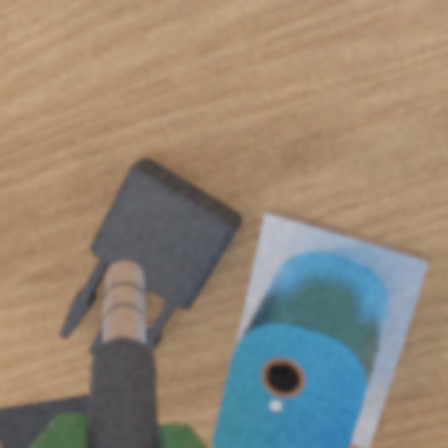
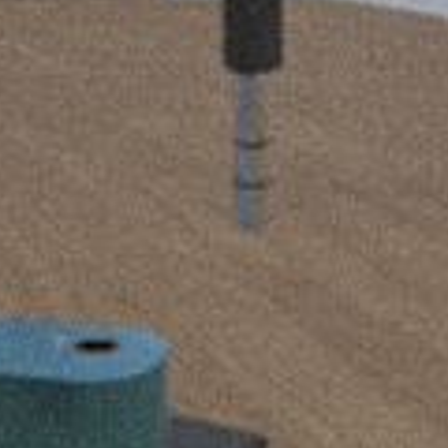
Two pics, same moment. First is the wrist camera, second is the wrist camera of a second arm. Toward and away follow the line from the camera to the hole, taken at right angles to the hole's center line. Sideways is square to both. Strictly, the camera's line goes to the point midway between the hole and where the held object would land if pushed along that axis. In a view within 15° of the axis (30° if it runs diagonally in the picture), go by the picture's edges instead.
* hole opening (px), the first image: (283, 377)
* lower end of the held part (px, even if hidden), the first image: (124, 275)
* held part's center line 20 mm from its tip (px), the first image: (124, 332)
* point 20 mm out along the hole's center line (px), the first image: (257, 435)
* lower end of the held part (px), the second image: (252, 225)
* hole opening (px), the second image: (96, 346)
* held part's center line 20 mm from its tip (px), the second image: (252, 119)
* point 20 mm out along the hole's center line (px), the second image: (95, 218)
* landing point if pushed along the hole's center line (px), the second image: (250, 303)
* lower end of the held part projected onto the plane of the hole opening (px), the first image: (150, 245)
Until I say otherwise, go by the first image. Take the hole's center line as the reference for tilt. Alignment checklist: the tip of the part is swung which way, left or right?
left
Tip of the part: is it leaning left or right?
Left.
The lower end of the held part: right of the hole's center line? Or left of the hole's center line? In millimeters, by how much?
32.9 mm left
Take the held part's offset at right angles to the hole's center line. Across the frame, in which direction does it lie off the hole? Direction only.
left
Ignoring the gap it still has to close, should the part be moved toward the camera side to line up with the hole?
No
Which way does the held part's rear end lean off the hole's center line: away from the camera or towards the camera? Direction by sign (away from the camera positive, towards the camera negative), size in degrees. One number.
-8
